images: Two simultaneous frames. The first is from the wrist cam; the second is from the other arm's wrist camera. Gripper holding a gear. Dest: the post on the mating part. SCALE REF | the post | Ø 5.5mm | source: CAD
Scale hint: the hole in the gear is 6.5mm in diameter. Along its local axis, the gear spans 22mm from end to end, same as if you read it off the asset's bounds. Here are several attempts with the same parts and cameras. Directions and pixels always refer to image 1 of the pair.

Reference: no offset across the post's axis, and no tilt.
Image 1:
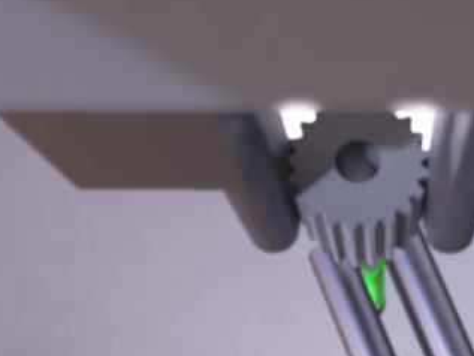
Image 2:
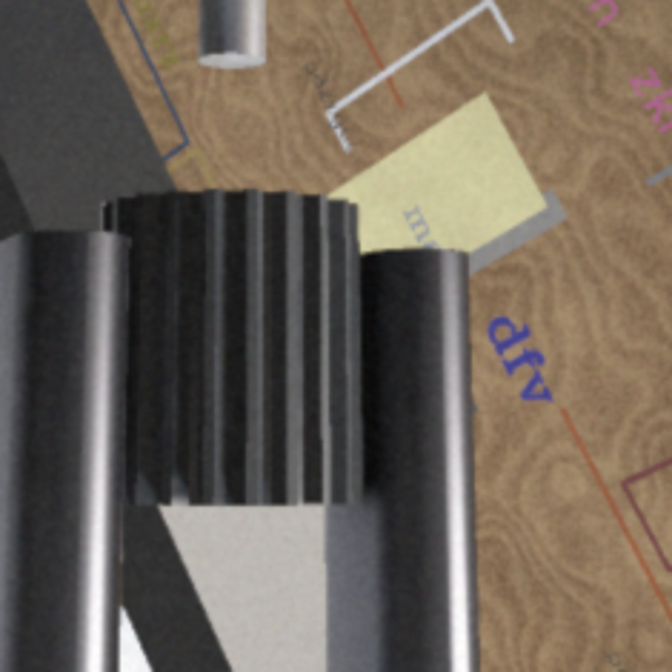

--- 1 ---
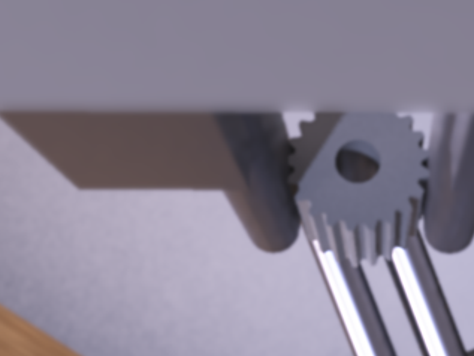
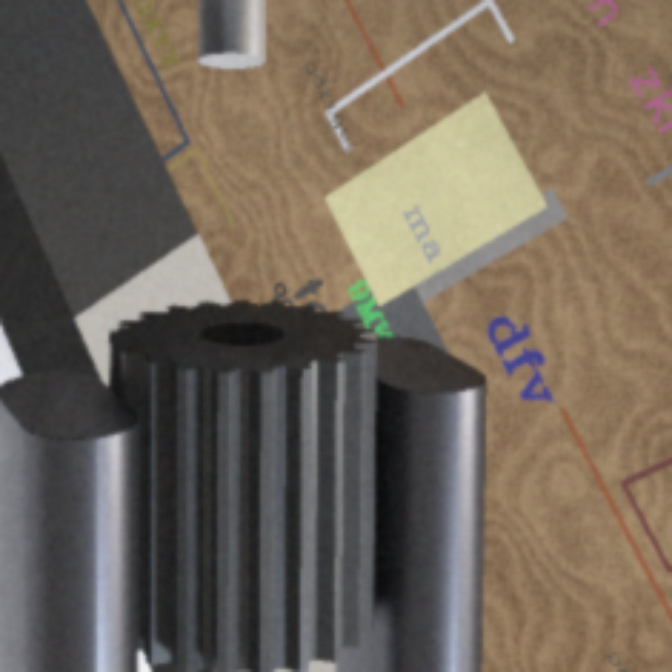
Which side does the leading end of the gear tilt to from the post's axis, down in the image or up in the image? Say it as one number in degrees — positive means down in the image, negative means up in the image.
+18

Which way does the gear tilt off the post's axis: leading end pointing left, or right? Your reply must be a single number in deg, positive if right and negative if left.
+7

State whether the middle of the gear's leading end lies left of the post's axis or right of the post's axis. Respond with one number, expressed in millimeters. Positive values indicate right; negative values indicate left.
-0.2

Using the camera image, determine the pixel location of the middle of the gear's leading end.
(361,206)

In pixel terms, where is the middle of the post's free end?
(351,190)
